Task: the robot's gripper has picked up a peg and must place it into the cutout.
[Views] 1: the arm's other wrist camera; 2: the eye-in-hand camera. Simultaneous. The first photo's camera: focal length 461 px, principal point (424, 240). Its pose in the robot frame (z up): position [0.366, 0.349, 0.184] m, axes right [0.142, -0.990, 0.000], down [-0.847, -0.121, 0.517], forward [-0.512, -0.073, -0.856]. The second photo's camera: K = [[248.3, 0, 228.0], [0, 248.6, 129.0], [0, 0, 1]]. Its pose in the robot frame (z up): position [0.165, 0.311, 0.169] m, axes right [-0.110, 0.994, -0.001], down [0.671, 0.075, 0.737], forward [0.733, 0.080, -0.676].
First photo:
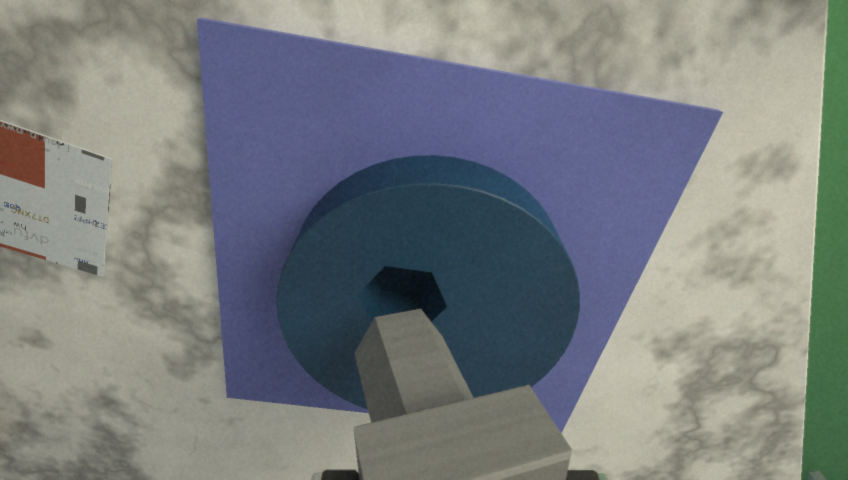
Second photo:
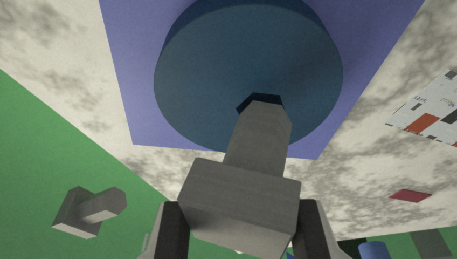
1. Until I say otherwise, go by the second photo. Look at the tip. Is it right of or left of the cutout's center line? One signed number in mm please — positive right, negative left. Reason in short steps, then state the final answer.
Tip at (265, 119), cutout at (260, 110)
Gap along the axis ≈ 13.9 mm
Pushed straight in, it lands at (262, 102)
Its miss has a component of 3.1 px right
Scale that way ≈ 1.69 px/mm
Offset = 3.1 / 1.69 = 1.8 mm
So: 1.8
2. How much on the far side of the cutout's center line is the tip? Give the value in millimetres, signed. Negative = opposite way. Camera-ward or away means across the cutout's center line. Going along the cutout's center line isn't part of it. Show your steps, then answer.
The second photo: tip at (265, 119), cutout at (260, 110)
The first photo: tip at (399, 344), cutout at (402, 301)
Let g be the gap along the axis, d the offset away from the second photo's camera, and s the offset to the right in the second photo
s ≈ 1.8 mm
In the second photo it looks 4.9 mm out along the axis: 0.69 g + 0.72 d - 0.01 s = 4.9
In the first photo it looks 14.0 mm out along the axis: 0.63 g - 0.76 d + 0.18 s = 14.0
Solving: g = 13.9 mm, d = -6.5 mm
So: -6.5
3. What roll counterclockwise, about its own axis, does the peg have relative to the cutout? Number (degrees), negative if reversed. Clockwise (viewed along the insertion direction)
9
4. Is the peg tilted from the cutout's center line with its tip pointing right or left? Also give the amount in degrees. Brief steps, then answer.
Tip at (265, 119)
50 mm back along its center line: (242, 203)
If it were straight, that would be at (277, 205)
The difference has a component of 34.4 px left
At about 2.38 px/mm, that's 34.4 / 2.38 = 14.5 mm
Its rear end leans asin(14.5 / 50) = 17° that way, so its tip points right
So: right, 17°
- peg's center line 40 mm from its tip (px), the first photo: (437, 447)
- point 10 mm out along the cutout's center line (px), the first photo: (401, 320)
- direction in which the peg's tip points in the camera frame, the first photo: [-0.29, -0.46, 0.84]
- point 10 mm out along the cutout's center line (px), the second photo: (262, 122)
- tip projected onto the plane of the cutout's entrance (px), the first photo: (401, 316)
